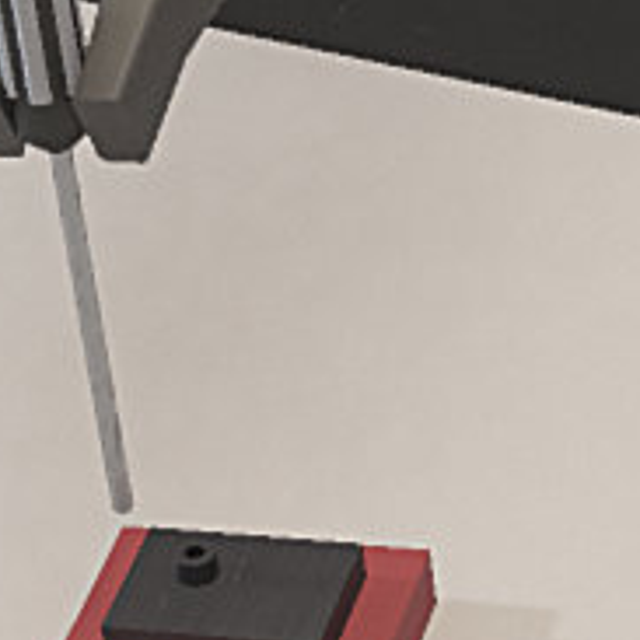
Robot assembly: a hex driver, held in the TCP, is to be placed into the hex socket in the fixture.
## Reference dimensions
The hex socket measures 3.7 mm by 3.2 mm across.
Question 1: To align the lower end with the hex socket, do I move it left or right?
Right
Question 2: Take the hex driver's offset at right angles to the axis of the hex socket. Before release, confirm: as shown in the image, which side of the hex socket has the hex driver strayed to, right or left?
Left
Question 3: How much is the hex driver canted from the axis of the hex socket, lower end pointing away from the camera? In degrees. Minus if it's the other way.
-0.1
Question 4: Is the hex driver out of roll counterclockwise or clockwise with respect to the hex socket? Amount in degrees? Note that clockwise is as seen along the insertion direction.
Unclear from this view: probably between 53.0 deg clockwise and 9.0 deg counterclockwise. A closer look or another angle would help.
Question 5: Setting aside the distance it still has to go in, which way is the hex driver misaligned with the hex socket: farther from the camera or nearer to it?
Farther
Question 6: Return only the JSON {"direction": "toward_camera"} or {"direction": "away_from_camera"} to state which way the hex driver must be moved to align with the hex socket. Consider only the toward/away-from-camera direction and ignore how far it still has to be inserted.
{"direction": "toward_camera"}
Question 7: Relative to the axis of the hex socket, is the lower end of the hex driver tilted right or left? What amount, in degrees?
Right, 0.3 deg
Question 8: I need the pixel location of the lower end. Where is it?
(123, 508)
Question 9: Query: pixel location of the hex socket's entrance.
(194, 552)
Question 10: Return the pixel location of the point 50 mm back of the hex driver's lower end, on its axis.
(73, 223)
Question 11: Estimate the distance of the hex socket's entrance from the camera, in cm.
66.1 cm
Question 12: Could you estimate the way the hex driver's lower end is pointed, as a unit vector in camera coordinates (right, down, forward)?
[0.14, 0.86, 0.49]
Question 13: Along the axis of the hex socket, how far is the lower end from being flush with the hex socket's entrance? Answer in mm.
7.5 mm
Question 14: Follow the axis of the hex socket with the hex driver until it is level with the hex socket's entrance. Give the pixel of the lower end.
(130, 549)
